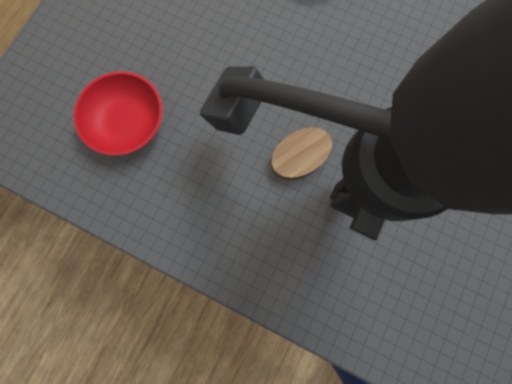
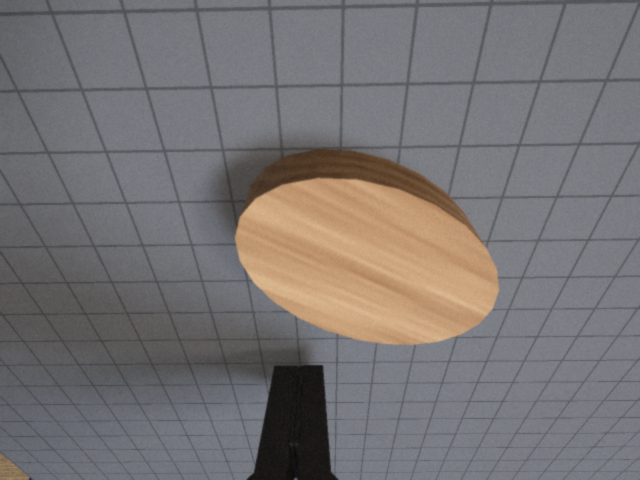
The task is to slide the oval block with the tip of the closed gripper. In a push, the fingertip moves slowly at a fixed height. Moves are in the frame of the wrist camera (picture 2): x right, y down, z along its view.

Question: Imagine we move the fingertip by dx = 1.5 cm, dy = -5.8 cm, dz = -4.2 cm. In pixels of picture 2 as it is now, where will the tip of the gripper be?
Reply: (354, 215)

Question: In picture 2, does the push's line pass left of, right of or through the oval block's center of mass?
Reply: Left of it

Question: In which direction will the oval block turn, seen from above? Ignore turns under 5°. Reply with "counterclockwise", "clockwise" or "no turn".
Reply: clockwise
